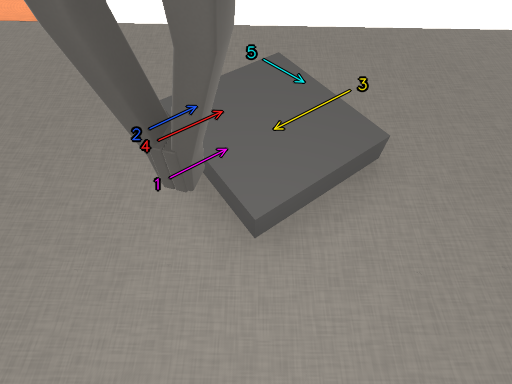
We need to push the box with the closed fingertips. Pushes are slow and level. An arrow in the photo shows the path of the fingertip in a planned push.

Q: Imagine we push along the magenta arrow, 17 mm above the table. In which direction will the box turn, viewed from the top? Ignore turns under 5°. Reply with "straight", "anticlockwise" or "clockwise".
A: straight
